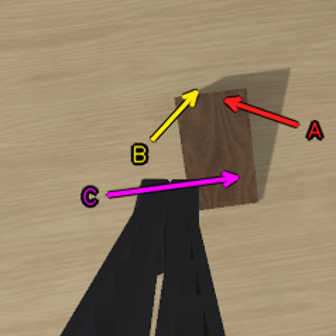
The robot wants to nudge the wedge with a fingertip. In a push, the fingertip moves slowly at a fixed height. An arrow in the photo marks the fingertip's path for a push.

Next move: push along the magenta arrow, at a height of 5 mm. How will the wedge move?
It slides, and turns counterclockwise by about 50° (seen from above).
